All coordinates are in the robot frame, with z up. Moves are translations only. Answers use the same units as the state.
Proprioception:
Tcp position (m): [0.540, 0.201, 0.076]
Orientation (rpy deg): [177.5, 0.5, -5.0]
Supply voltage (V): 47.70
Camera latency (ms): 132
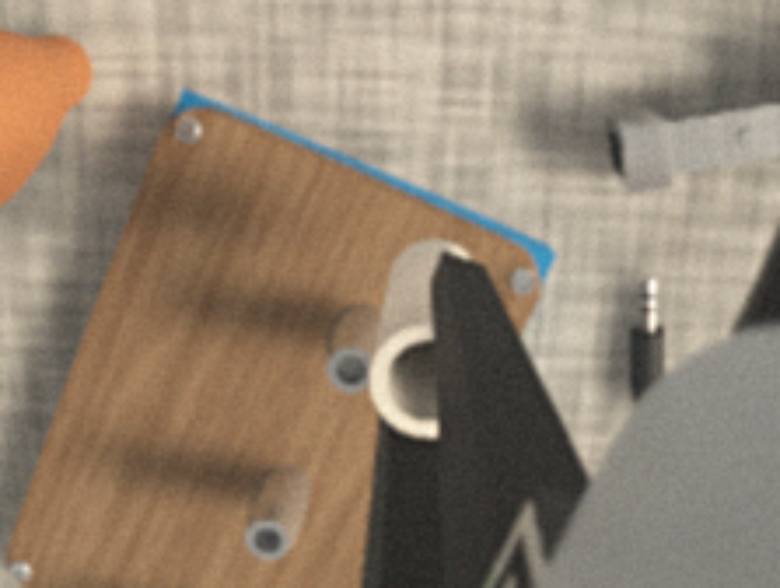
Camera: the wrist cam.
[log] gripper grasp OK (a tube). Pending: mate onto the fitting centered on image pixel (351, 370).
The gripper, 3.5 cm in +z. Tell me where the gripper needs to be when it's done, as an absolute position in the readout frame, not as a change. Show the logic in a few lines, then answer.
Now at [0.540, 0.201, 0.076]
Move by [0.000, 0.000, 0.035]
x: 0.540 + 0.000 = 0.540
y: 0.201 + 0.000 = 0.201
z: 0.076 + 0.035 = 0.111
Answer: [0.540, 0.201, 0.111]
